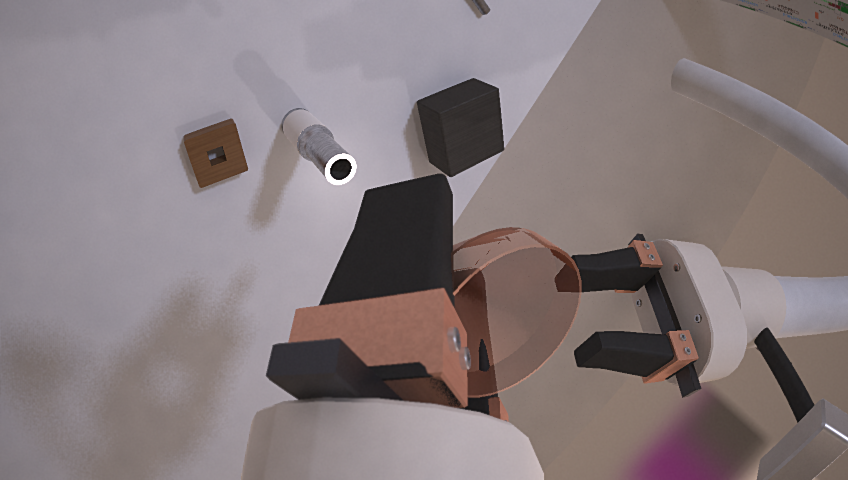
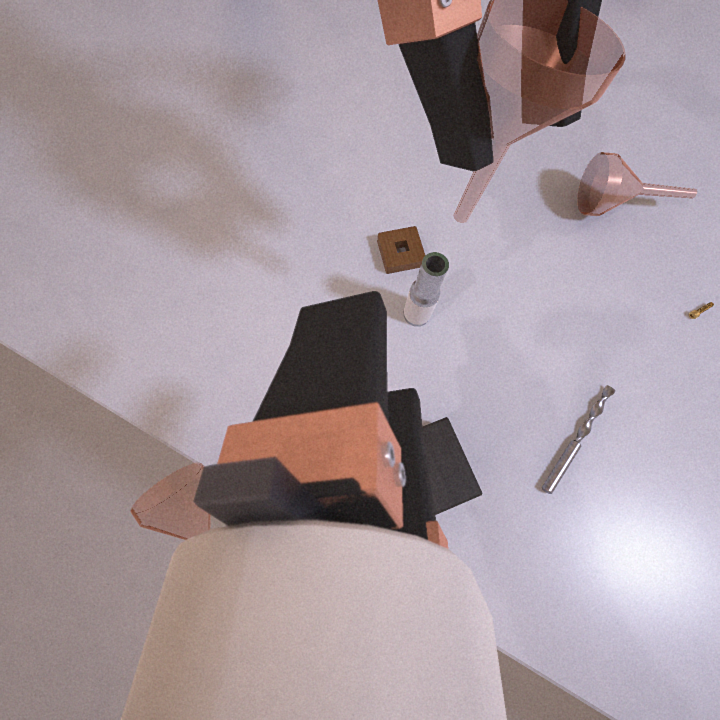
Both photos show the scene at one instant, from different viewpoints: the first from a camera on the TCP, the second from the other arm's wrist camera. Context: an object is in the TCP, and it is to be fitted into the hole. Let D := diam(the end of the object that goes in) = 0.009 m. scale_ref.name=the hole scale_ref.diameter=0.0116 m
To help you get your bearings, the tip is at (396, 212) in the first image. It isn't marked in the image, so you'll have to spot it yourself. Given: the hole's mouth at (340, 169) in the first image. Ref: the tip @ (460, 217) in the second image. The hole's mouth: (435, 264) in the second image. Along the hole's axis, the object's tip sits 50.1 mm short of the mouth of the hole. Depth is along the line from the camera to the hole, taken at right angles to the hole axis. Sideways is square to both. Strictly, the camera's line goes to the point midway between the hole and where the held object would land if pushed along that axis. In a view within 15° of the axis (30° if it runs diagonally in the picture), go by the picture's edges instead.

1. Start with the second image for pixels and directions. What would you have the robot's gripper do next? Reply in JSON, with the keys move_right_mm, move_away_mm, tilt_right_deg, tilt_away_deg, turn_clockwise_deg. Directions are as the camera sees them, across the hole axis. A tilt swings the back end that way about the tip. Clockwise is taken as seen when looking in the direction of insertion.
{"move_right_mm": -3.4, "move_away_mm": 2.5, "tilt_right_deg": -4, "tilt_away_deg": -11, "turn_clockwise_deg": 0}
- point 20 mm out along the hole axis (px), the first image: (357, 186)
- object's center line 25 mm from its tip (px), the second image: (482, 175)
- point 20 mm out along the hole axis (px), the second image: (442, 245)
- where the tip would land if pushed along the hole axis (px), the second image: (439, 269)
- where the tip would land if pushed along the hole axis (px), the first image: (348, 164)
